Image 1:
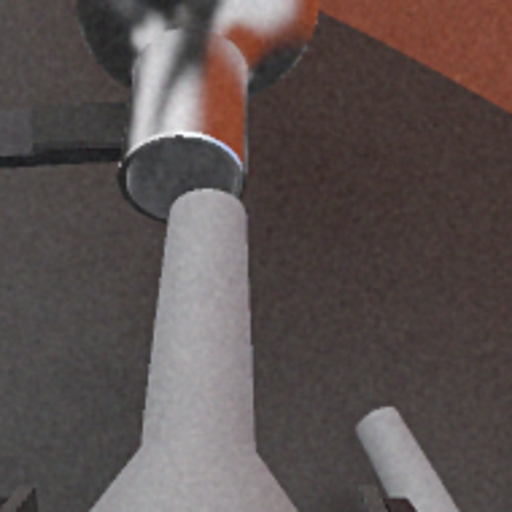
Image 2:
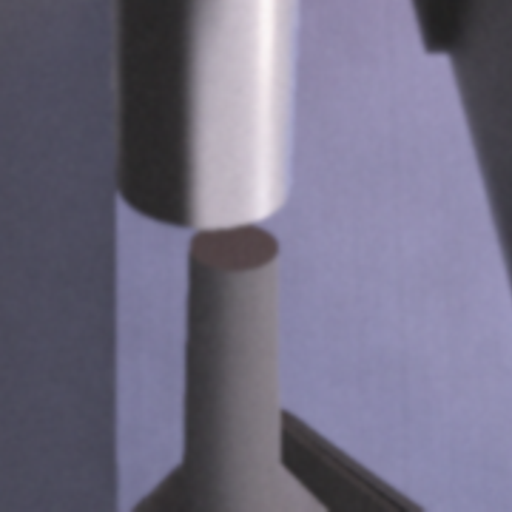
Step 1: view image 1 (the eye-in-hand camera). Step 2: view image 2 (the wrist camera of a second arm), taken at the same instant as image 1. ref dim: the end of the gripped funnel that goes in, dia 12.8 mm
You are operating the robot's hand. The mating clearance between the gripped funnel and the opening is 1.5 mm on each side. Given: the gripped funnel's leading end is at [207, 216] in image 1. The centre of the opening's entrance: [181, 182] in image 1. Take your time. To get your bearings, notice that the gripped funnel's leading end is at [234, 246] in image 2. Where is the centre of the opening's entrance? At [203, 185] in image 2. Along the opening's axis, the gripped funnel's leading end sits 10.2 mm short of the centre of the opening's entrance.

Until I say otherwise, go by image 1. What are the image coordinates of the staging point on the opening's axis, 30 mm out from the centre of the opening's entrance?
[169, 343]

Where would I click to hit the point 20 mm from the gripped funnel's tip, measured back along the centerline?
[202, 330]

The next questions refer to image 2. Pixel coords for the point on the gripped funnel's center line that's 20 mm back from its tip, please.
[232, 375]

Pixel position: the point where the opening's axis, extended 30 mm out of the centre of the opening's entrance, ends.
[203, 392]

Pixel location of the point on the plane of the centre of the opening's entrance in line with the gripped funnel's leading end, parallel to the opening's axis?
[235, 169]

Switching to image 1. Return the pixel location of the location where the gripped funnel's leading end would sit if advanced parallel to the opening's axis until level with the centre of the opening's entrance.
[210, 168]

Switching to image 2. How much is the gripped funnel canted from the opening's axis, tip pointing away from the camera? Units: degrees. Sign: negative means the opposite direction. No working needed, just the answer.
0

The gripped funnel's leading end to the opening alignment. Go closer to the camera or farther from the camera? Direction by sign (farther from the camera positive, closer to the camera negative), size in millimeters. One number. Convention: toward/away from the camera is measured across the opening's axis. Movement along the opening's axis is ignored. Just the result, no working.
-3.6

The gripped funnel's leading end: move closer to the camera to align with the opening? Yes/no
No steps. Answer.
yes

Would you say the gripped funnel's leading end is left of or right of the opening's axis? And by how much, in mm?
3.4 mm right

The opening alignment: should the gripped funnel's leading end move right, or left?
left
